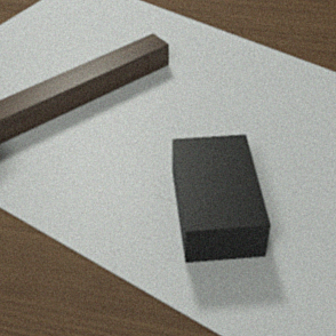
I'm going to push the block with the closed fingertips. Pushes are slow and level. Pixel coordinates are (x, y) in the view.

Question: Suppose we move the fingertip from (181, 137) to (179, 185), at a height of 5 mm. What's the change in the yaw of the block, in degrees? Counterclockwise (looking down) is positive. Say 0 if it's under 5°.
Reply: 21
